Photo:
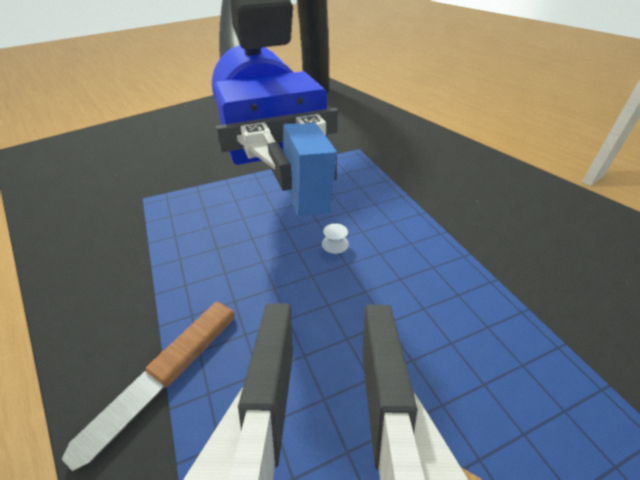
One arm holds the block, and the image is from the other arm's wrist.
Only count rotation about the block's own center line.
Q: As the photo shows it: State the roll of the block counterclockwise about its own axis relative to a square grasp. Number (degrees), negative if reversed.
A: -5
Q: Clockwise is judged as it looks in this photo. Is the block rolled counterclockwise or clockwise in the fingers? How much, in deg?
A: clockwise, 5°
